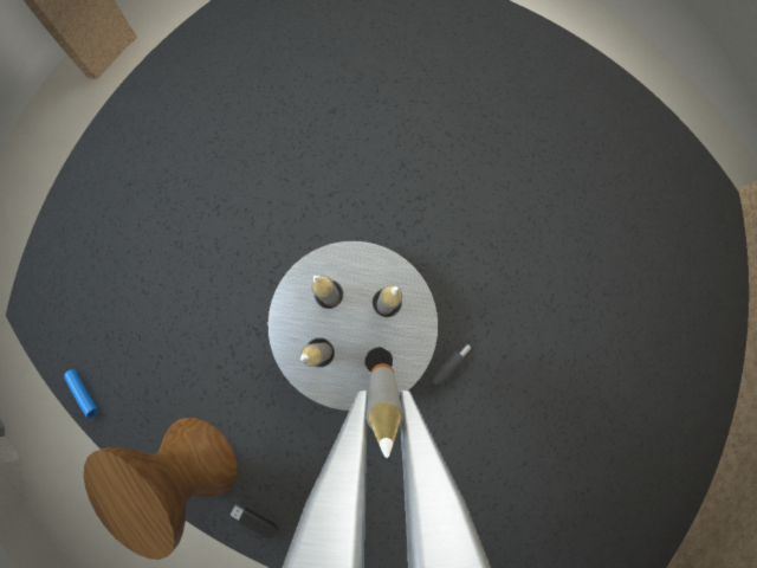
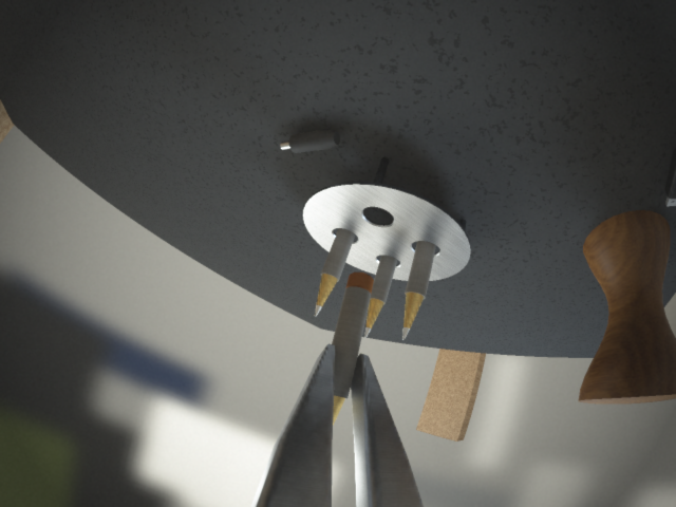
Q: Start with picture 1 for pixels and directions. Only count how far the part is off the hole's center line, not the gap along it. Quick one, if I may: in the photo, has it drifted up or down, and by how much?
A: Down, 4 mm
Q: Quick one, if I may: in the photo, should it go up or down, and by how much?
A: Up, 4 mm
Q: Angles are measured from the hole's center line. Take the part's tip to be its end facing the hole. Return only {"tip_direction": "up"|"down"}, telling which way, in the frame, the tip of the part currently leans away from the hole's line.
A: {"tip_direction": "up"}
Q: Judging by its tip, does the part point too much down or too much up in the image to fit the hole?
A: up
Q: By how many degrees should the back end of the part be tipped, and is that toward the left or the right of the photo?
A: 3°, toward the right.
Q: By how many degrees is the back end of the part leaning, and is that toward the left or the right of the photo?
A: 3°, toward the left.
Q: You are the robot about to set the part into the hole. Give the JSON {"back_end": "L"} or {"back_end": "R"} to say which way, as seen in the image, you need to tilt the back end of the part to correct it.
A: {"back_end": "R"}
